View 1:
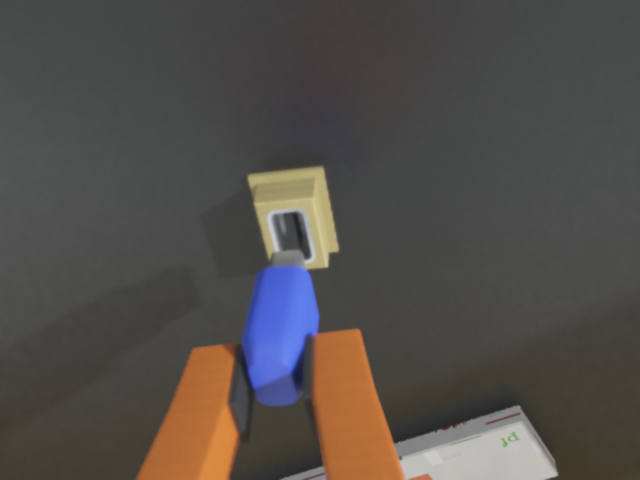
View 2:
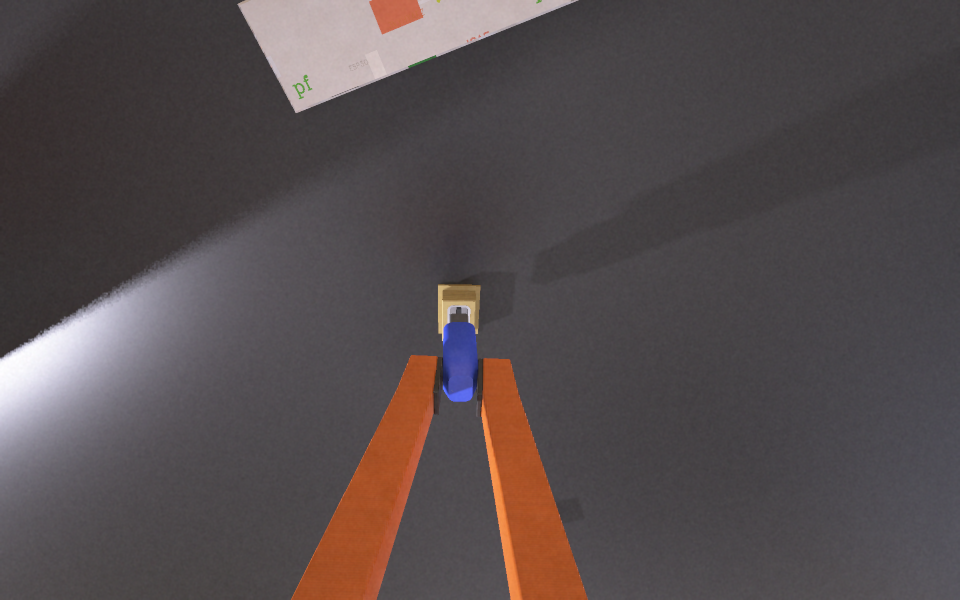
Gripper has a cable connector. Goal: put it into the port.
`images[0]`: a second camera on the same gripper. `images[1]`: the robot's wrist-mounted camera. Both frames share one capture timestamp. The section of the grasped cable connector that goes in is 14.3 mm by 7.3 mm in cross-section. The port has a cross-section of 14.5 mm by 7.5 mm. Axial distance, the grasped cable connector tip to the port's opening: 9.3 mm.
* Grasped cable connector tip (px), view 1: (291, 275)
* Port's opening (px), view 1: (291, 237)
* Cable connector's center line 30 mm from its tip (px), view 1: (275, 373)
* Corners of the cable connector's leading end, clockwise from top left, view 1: (269, 251), (302, 248), (312, 297), (282, 299)
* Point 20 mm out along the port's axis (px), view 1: (284, 295)
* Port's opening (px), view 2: (458, 321)
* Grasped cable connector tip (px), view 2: (458, 327)
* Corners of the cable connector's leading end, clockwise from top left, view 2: (449, 313), (468, 313), (467, 341), (449, 342)
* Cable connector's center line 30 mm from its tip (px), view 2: (460, 382)
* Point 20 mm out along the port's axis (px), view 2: (458, 352)
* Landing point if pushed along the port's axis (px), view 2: (458, 314)
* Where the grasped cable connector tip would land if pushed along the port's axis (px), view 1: (295, 249)

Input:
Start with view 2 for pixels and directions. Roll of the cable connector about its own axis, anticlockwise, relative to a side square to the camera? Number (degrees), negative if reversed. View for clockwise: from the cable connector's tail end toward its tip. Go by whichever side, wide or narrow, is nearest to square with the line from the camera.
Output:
-2.6

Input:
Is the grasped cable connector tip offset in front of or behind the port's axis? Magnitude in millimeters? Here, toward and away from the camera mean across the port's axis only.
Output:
In front, 3.6 mm

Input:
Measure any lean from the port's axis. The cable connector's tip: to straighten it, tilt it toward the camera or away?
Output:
Away, by 2.0°.

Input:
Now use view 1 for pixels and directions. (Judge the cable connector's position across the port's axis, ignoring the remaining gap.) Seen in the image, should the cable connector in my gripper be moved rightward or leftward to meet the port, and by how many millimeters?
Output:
Leftward, 1.1 mm
